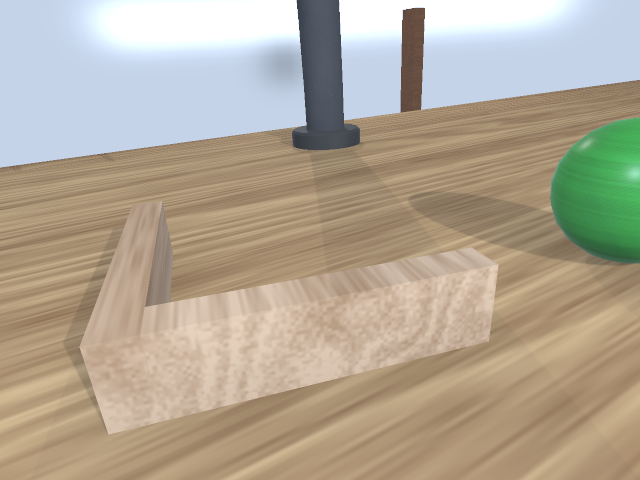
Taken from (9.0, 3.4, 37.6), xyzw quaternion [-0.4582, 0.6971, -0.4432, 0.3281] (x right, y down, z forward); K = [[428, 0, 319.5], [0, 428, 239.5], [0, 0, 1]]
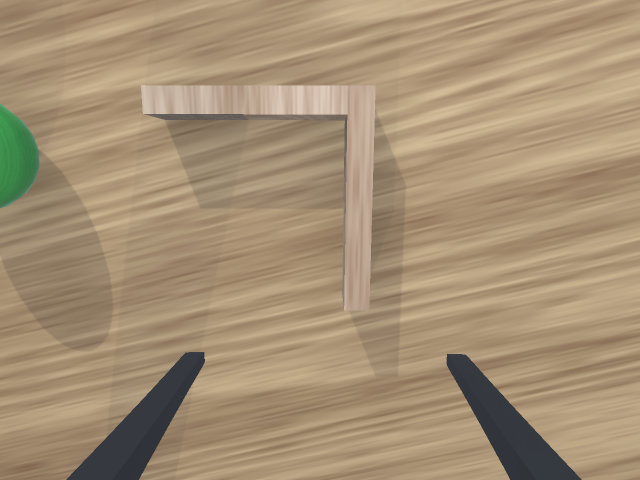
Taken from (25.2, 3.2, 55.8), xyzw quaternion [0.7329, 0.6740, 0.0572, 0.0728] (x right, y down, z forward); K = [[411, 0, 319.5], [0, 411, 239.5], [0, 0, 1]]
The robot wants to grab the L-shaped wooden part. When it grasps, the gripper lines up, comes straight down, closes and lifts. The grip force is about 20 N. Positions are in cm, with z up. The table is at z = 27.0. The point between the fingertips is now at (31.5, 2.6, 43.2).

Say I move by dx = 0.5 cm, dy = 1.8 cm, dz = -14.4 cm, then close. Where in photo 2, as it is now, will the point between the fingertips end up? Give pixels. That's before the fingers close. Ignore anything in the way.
(353, 263)

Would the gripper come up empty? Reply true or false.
false
